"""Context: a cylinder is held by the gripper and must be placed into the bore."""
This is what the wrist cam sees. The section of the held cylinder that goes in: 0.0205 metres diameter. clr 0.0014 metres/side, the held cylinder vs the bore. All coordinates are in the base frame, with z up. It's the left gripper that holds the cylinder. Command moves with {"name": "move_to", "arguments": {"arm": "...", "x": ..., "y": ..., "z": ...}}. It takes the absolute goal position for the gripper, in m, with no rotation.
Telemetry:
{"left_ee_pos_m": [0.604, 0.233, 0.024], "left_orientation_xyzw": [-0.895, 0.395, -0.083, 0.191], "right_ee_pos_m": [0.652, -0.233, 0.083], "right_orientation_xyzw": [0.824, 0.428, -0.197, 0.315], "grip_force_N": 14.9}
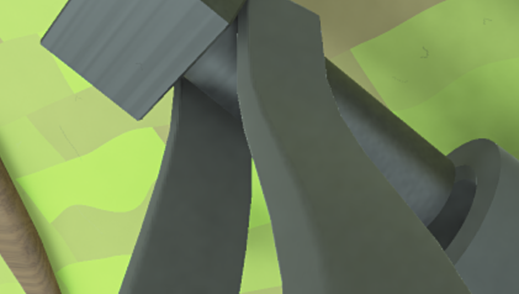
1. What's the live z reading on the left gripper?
0.024 m
